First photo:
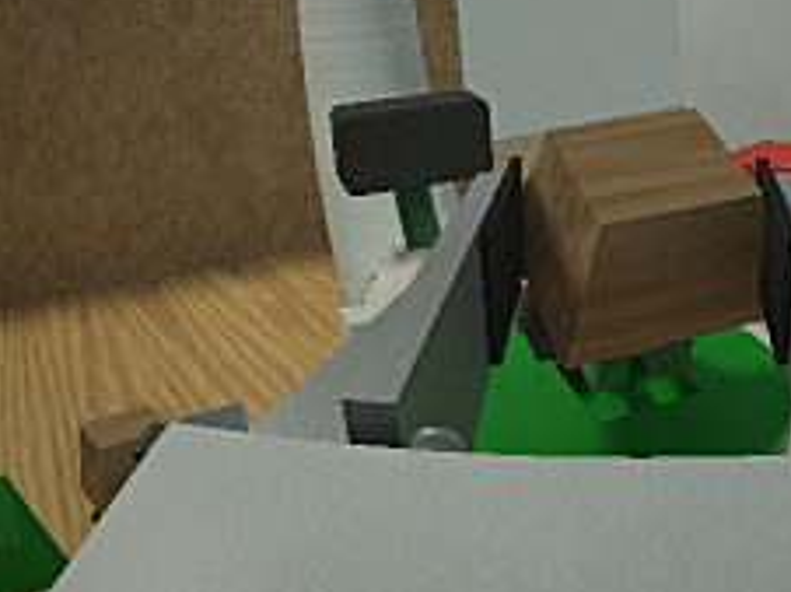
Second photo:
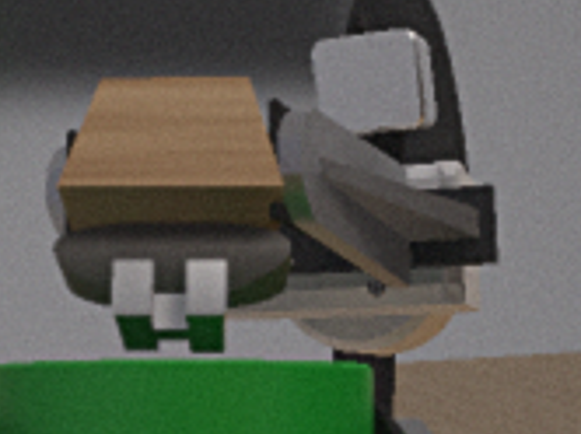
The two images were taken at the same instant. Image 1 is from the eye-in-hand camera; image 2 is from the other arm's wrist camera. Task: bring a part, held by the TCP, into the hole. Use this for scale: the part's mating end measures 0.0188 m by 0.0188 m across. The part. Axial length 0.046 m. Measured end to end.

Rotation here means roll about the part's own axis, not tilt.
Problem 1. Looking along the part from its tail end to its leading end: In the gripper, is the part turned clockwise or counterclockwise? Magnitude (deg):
Counterclockwise, 23°
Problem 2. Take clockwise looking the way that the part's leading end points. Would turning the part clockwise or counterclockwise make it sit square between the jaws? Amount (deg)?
Clockwise, 23°
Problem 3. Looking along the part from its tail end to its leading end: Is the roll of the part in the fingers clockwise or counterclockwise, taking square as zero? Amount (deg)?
Counterclockwise, 23°
